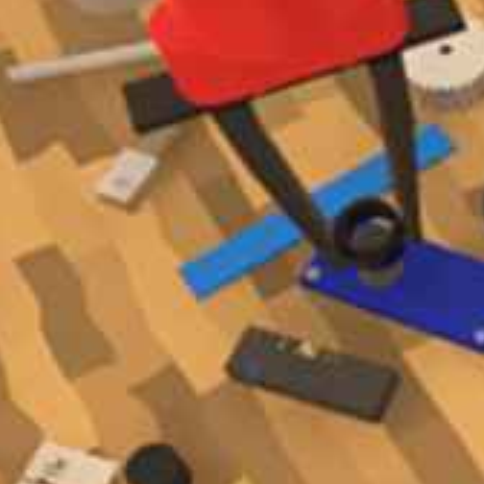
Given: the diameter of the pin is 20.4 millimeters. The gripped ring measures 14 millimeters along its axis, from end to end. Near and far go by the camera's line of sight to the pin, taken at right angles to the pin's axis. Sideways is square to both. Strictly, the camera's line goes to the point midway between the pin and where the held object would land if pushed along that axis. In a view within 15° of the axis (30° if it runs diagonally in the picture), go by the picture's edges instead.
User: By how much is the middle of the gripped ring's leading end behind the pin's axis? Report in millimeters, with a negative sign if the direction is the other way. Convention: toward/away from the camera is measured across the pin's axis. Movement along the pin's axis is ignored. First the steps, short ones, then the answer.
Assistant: Bottom at (374, 241), pin at (371, 244)
Gap along the axis ≈ 4.0 mm
Pushed straight on, it lands at (376, 246)
Its miss has a component of 3.2 px toward the viewer
Scale that way ≈ 1.82 px/mm
Offset = 3.2 / 1.82 = 1.8 mm
So: -1.8
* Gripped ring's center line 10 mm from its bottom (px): (369, 232)
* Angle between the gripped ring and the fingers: 9°
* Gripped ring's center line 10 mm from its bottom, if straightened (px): (369, 229)
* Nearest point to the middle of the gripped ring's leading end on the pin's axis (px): (369, 240)
